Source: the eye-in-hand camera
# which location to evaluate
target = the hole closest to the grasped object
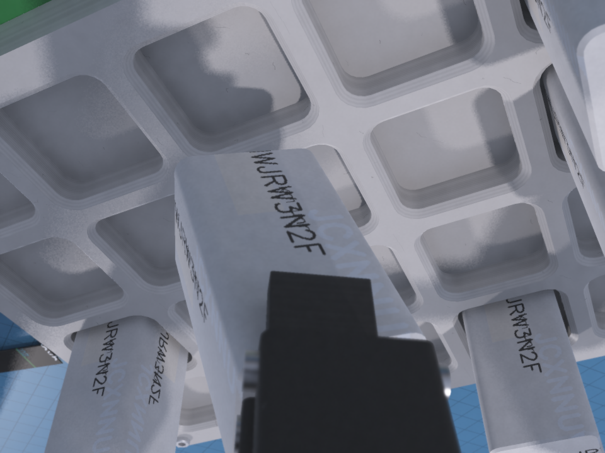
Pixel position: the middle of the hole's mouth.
(223, 90)

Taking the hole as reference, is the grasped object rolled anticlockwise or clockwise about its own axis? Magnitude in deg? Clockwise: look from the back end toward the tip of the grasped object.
32 deg clockwise

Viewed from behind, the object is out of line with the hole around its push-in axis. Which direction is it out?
Clockwise

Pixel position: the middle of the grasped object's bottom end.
(243, 209)

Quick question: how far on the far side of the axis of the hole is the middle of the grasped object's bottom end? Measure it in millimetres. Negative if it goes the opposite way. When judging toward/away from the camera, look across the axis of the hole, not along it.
12

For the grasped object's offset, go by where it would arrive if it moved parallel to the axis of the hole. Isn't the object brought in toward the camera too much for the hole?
No

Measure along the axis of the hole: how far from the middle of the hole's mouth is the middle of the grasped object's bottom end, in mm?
27 mm

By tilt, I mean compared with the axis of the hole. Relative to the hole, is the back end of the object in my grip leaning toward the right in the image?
Yes

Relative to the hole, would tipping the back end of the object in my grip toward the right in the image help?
No

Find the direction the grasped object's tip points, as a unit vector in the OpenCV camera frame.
[-0.30, -0.59, 0.74]

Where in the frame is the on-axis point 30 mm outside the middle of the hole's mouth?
(212, 175)

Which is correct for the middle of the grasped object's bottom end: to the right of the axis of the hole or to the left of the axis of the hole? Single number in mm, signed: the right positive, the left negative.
7

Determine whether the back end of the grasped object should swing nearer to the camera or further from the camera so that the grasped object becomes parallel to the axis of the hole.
further

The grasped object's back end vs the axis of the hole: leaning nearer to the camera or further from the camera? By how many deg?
11 deg nearer

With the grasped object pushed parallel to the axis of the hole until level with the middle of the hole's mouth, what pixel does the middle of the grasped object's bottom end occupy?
(249, 132)

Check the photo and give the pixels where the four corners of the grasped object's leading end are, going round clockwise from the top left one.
(177, 158), (311, 148), (298, 252), (178, 266)

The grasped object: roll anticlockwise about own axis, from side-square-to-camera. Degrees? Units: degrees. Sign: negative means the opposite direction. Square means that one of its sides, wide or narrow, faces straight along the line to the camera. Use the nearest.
-21

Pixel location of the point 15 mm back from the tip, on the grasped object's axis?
(260, 250)

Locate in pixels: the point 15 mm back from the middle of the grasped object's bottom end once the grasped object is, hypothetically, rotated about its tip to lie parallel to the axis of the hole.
(238, 260)
